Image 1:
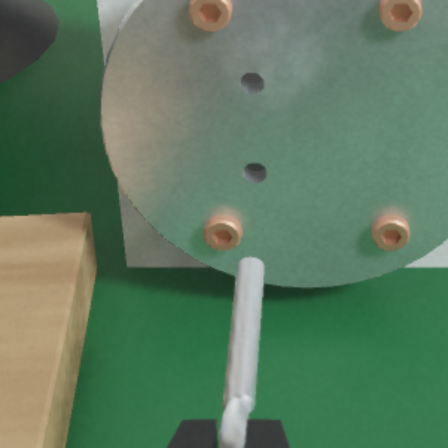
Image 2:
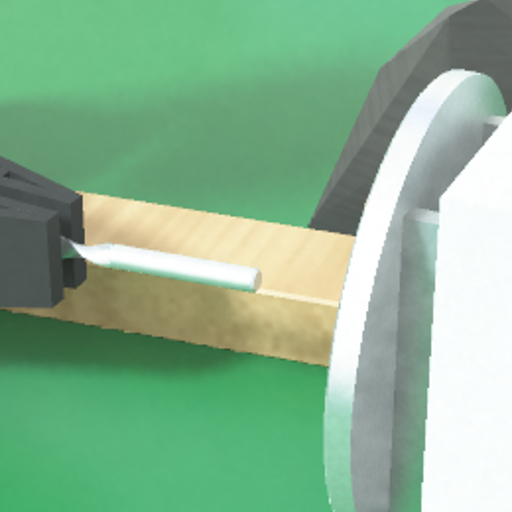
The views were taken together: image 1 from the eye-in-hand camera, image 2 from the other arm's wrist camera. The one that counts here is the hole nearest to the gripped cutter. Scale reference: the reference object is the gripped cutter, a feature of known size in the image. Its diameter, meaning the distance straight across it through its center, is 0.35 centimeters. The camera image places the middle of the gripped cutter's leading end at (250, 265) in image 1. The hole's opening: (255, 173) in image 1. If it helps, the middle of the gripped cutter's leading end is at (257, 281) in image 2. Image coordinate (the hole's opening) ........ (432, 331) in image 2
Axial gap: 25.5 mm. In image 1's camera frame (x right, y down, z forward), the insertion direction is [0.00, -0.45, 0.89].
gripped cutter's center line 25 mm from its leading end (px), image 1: (236, 425)
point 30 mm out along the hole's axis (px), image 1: (240, 303)
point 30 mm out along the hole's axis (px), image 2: (231, 286)
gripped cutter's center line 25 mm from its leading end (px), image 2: (98, 253)
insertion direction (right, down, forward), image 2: [0.95, 0.20, -0.23]
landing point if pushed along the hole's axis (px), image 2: (430, 319)
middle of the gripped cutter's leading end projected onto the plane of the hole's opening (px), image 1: (261, 159)
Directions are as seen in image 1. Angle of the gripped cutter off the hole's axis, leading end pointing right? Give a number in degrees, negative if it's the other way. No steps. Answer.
0
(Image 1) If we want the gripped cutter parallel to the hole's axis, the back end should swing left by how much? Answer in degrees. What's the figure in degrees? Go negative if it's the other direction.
0
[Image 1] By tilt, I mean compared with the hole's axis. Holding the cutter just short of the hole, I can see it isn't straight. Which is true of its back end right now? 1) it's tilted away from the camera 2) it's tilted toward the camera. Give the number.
1
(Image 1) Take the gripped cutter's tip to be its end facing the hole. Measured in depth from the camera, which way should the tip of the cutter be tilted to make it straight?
Away from the camera
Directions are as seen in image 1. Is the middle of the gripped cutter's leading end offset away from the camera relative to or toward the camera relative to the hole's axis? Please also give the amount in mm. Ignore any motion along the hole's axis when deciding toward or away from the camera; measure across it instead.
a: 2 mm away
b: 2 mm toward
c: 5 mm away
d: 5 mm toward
b
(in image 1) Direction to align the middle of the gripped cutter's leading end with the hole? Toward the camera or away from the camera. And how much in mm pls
away, 2 mm
